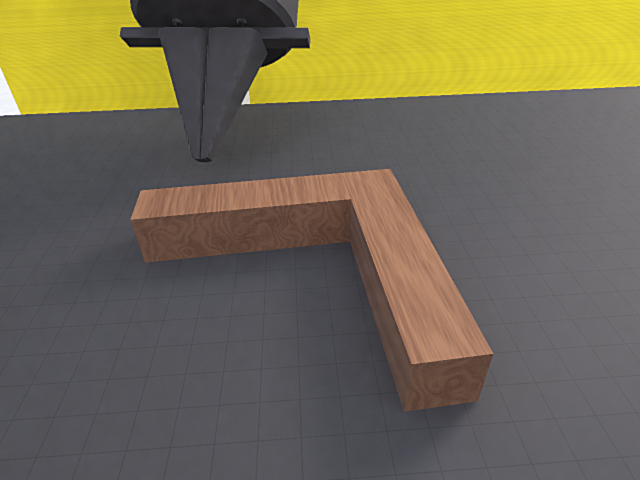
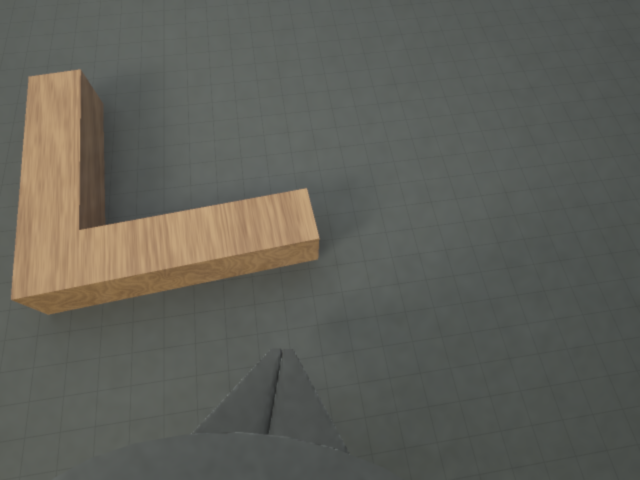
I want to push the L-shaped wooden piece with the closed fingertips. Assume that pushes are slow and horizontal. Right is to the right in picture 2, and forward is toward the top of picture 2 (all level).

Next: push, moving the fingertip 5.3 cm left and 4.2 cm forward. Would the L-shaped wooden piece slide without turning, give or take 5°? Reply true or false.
true

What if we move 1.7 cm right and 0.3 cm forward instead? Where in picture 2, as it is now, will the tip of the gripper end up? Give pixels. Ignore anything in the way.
[332, 345]

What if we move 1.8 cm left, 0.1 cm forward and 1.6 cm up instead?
[220, 343]
